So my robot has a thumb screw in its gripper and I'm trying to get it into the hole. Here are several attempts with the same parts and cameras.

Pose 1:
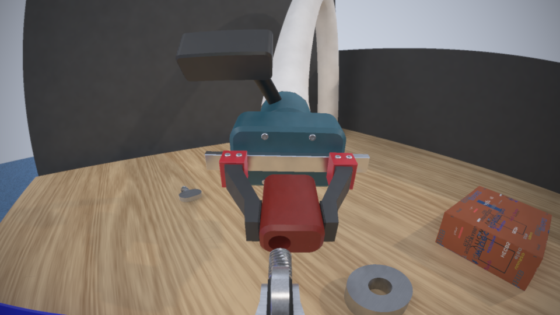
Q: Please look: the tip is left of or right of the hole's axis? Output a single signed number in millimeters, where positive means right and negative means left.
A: 0

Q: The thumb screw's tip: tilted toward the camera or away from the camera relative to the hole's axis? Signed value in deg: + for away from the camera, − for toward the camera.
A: 0

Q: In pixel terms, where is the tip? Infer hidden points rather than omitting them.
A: (280, 254)

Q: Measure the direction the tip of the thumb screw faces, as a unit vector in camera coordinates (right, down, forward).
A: [0.01, -0.47, 0.88]

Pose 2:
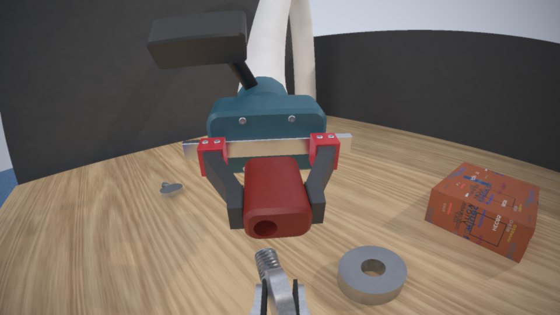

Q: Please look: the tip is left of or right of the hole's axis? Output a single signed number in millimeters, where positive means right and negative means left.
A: -1

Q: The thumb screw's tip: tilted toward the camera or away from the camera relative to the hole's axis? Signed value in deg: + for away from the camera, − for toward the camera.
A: -3

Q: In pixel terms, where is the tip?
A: (265, 254)

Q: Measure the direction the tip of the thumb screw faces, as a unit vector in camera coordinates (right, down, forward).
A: [-0.26, -0.54, 0.80]

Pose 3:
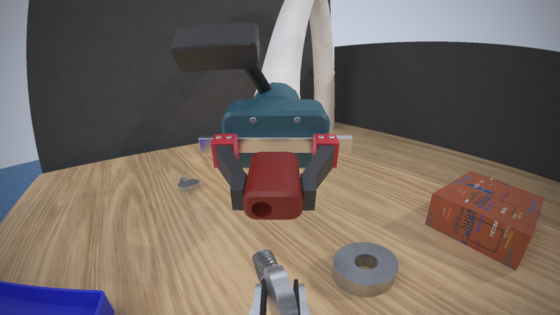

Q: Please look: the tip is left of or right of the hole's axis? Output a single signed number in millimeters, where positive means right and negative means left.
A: 2

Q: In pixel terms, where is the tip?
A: (262, 256)

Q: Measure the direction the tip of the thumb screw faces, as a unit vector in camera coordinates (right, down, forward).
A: [-0.31, -0.45, 0.84]

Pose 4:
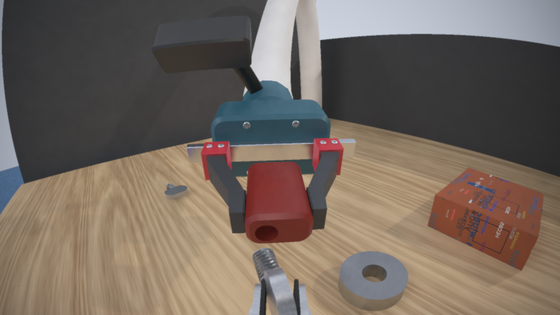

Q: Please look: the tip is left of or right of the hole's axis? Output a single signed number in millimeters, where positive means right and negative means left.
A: -2

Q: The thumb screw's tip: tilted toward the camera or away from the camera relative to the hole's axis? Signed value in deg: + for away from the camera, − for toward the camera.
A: -5

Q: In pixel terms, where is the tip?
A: (262, 254)

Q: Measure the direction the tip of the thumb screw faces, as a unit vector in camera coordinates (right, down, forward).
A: [-0.30, -0.54, 0.79]

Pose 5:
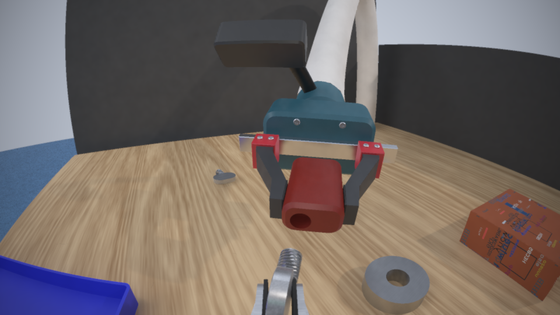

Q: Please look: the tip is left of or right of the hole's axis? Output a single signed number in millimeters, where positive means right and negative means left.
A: -2

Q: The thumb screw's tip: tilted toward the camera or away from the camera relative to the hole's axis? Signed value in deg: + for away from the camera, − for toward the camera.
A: 0

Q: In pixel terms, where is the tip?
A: (291, 254)

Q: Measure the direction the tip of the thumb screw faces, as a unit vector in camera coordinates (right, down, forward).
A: [0.20, -0.49, 0.85]

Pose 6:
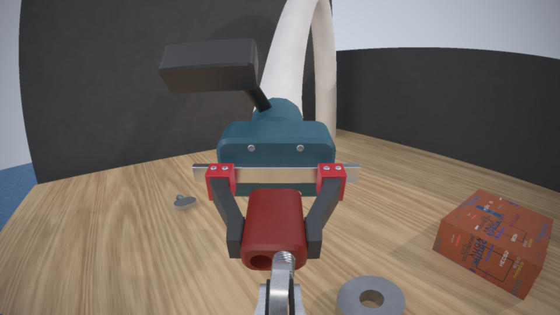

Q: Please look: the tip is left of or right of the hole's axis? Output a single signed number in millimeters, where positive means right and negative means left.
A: 10

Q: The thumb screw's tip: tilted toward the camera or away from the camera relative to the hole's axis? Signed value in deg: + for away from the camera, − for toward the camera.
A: 10

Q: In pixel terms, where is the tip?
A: (283, 258)

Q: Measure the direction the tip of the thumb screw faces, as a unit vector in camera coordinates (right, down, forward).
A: [0.07, -0.31, 0.95]

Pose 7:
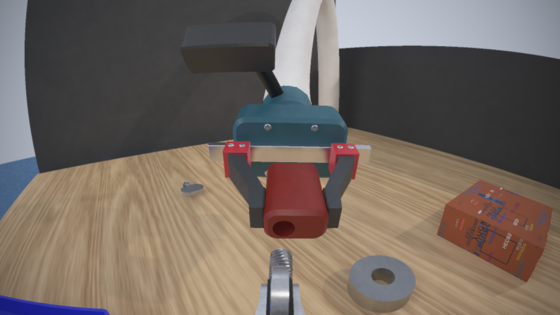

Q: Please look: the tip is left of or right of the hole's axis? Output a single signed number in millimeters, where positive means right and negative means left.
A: -1

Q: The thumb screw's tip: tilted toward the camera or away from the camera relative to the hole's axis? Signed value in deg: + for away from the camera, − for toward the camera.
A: 1

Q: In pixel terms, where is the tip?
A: (281, 255)

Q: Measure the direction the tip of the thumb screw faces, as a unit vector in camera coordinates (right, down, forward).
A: [0.02, -0.47, 0.88]
